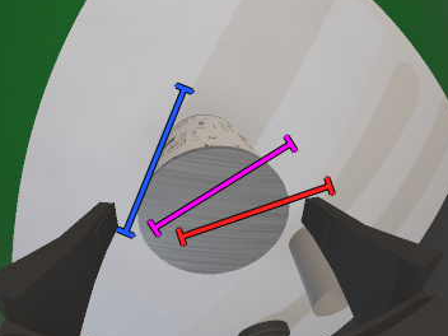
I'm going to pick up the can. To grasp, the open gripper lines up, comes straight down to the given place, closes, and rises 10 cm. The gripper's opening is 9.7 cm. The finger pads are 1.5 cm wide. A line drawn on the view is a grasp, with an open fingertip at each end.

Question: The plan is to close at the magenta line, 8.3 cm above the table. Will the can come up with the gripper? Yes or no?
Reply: Yes
